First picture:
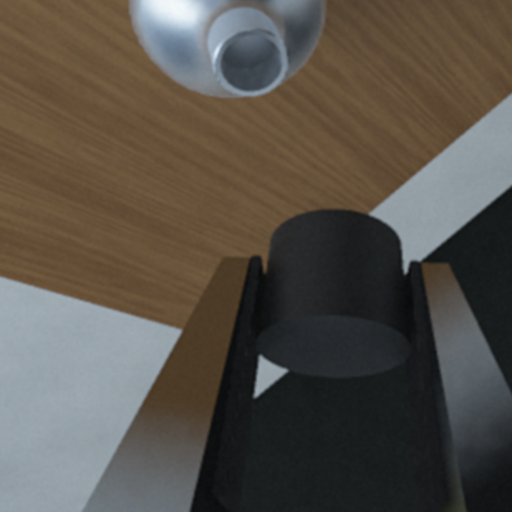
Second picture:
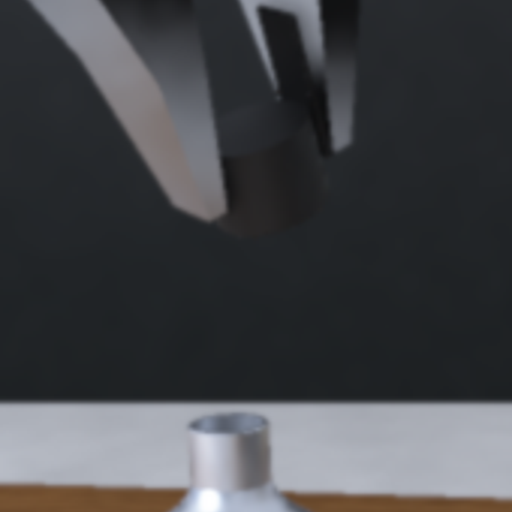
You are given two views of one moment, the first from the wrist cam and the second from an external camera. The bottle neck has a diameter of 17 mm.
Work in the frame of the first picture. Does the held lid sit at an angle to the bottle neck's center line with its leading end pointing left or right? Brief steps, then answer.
Leading end at (335, 247)
10 mm back along its center line: (334, 301)
If it were straight, that would be at (354, 295)
The difference has a component of 21.2 px left
At about 6.4 px/mm, that's 21.2 / 6.4 = 3.3 mm
Its tail end leans asin(3.3 / 10) = 19° that way, so its leading end points right
Answer: right
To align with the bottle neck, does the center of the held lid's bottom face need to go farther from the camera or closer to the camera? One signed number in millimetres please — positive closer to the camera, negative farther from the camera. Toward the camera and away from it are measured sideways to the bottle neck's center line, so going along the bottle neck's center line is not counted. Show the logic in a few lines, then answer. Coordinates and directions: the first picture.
The first picture: leading end at (335, 247), bottle neck at (252, 64)
The second picture: leading end at (274, 207), bottle neck at (227, 423)
Let g be the gap along the axis, d the offset away from the first picture's camera, and s the offset to the right in the first picture
s ≈ 2.8 mm
In the first picture it looks 33.6 mm out along the axis: 0.47 g + 0.88 d - 0.02 s = 33.6
In the second picture it looks 41.9 mm out along the axis: 0.97 g - 0.19 d + 0.17 s = 41.9
Solving: g = 45.4 mm, d = 14.0 mm
Answer: +14.0
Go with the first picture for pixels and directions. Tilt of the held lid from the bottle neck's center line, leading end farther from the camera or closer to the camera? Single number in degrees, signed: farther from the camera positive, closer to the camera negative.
-4
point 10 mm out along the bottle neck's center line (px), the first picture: (259, 86)
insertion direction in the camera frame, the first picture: [-0.28, -0.59, 0.75]
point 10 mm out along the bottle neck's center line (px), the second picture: (225, 376)
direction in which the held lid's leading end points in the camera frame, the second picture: [0.33, 0.79, 0.52]
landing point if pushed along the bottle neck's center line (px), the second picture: (285, 429)
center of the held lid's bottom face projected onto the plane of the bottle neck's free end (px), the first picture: (281, 109)
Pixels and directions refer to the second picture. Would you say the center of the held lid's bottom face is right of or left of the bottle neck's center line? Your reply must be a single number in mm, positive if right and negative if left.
+11.6
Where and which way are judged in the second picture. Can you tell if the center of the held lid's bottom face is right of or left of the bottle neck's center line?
right
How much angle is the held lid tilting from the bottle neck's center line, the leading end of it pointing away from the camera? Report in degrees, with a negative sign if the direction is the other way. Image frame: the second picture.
+16
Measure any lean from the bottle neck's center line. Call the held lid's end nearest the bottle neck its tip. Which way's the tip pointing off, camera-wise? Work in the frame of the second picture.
Away from the camera.
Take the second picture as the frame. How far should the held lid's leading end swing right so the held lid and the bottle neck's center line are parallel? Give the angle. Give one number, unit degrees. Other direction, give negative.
-12
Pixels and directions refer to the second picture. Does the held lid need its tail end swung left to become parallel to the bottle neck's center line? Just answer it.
no
